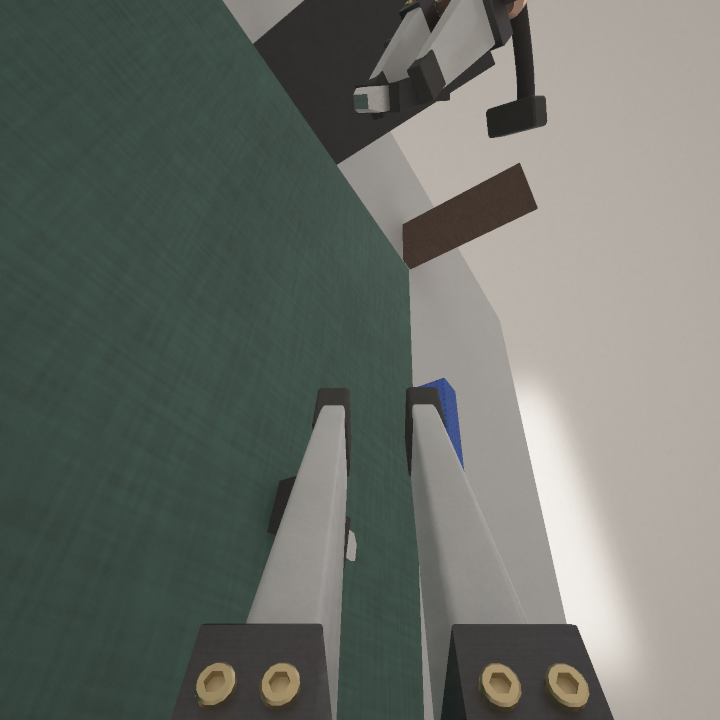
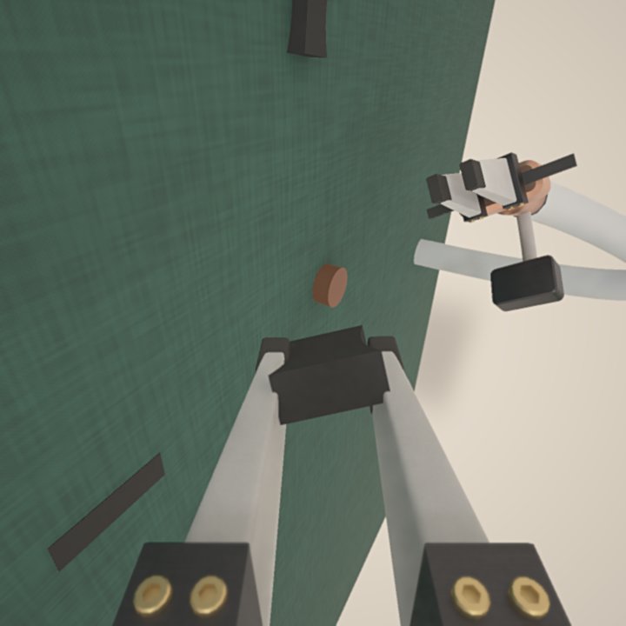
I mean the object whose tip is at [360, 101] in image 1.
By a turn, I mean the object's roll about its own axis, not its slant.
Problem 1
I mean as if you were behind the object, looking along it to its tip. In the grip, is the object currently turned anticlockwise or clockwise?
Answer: anticlockwise
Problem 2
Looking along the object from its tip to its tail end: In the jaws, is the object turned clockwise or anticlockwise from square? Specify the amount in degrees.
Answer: clockwise, 12°
